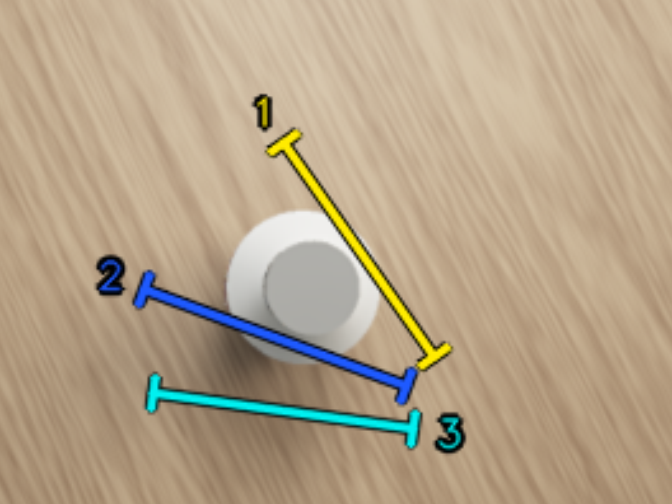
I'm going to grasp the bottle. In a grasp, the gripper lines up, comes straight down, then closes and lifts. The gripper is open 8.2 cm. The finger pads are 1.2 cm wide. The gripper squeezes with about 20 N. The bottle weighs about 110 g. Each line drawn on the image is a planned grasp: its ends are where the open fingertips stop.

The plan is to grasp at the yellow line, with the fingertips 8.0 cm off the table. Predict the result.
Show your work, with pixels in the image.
Open fingertips: (283, 143) and (434, 356)
Way in: clear.
The fingers overlap it by 0.1 cm from their tips.
They meet a corner or a slope.
That's too steep for friction to hold.
Answer: It slips out as the fingers close.
